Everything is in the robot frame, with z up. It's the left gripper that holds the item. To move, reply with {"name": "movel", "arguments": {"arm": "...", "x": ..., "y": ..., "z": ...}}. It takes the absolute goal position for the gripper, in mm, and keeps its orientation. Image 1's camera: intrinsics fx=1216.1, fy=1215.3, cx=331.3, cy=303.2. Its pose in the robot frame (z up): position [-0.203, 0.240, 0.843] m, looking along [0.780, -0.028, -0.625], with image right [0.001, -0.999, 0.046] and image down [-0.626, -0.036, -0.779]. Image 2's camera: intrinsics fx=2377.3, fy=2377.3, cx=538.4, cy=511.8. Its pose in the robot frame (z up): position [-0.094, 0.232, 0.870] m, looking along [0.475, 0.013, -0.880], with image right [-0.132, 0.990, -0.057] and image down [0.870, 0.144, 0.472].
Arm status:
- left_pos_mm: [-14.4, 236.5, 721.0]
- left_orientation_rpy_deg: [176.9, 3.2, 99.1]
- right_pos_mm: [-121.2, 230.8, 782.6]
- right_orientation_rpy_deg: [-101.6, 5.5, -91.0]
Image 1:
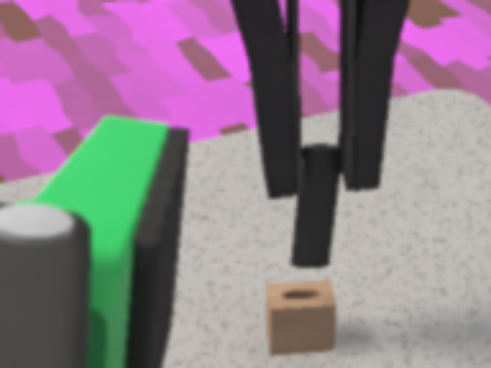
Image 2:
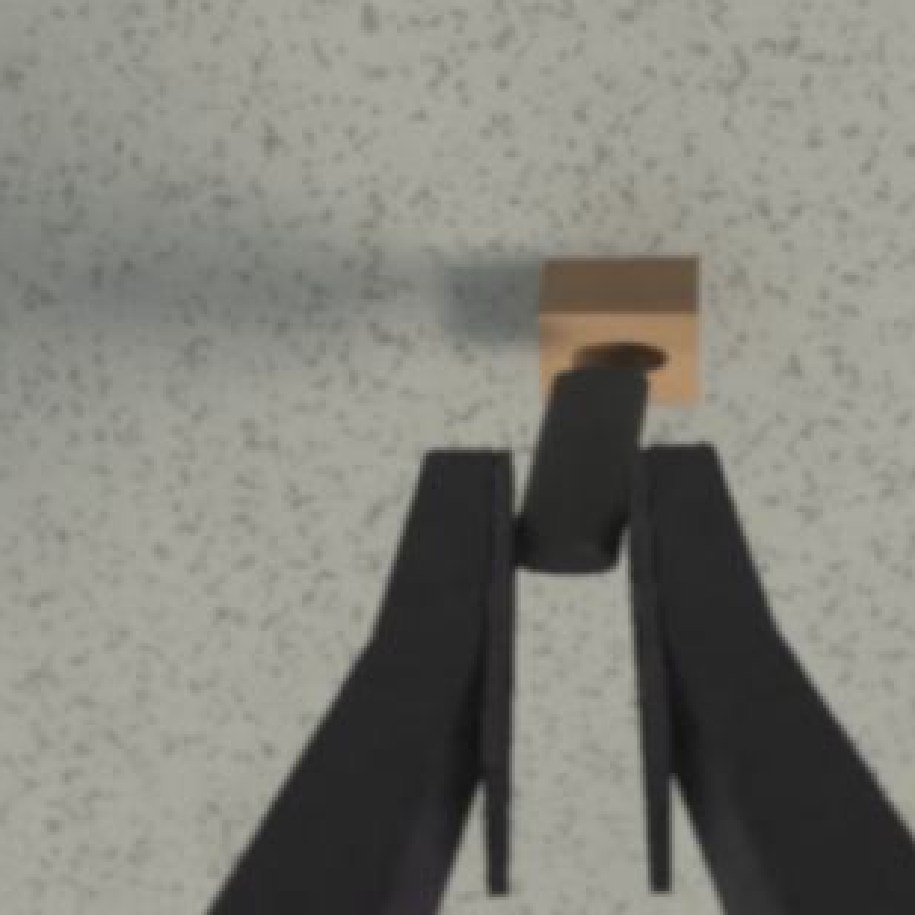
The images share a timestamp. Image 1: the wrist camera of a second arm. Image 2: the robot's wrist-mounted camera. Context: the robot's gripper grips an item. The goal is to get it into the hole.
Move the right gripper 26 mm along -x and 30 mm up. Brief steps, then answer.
Now at [-121.2, 230.8, 782.6]
Move by [-26.0, 0.0, 30.0]
x: -121.2 - 26.0 = -147.2
y: 230.8 + 0.0 = 230.8
z: 782.6 + 30.0 = 812.6
So: {"name": "movel", "arguments": {"arm": "right", "x": -147.2, "y": 230.8, "z": 812.6}}
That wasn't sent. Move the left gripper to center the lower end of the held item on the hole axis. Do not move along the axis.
{"name": "movel", "arguments": {"arm": "left", "x": -12.4, "y": 237.9, "z": 721.0}}
